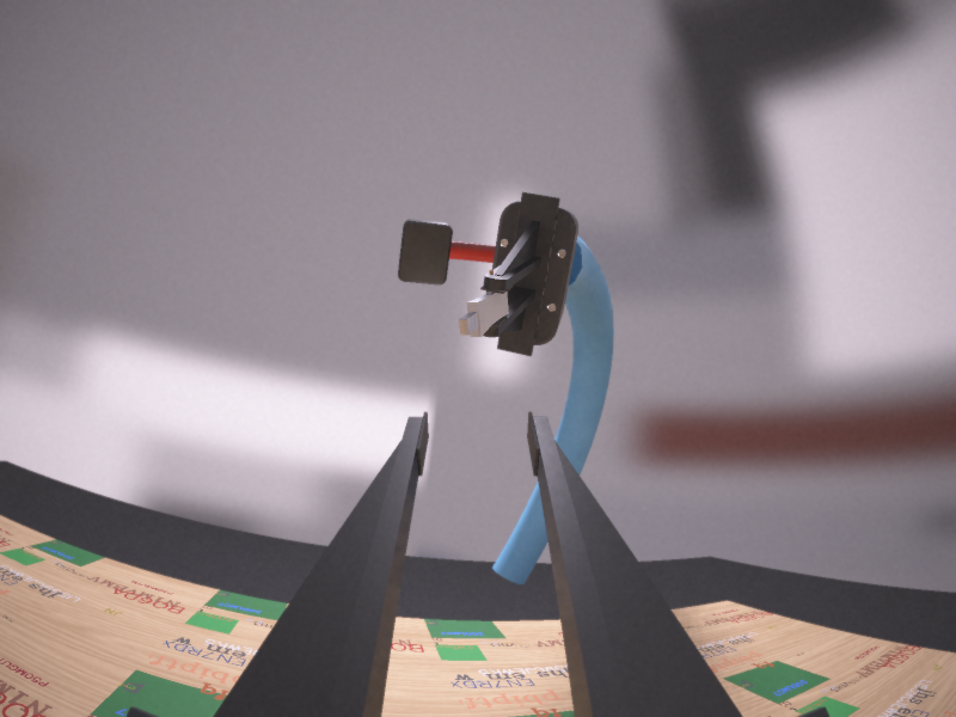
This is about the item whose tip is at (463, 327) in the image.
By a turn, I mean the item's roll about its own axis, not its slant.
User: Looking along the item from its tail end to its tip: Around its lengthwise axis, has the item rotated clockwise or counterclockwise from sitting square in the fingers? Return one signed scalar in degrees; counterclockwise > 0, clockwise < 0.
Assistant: -13.6
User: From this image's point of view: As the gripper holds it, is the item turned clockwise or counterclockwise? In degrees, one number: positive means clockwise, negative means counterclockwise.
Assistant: -13.6
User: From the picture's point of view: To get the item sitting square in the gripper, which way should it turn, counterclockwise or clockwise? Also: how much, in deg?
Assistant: 13.6 deg clockwise
